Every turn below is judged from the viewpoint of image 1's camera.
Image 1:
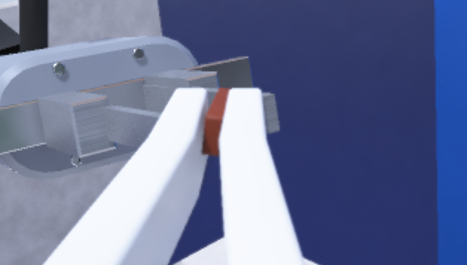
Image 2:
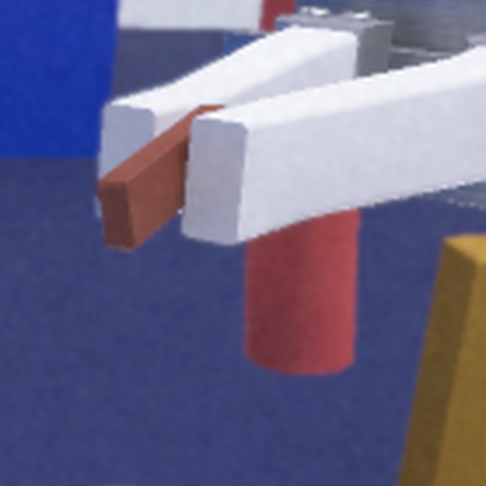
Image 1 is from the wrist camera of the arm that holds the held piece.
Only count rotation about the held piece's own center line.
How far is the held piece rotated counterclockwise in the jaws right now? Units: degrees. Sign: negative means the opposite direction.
-7
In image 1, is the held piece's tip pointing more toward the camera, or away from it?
away
